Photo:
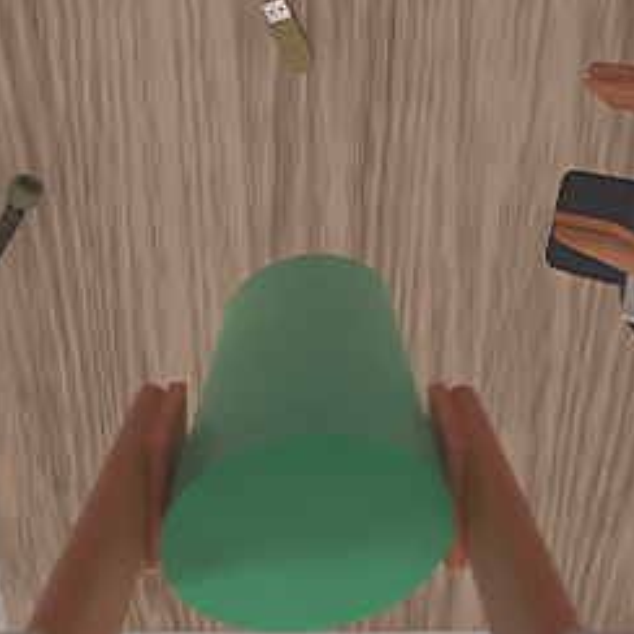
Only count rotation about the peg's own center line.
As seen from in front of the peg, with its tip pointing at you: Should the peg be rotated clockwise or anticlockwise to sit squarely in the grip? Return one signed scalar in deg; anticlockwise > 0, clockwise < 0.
10

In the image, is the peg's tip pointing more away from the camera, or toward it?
away
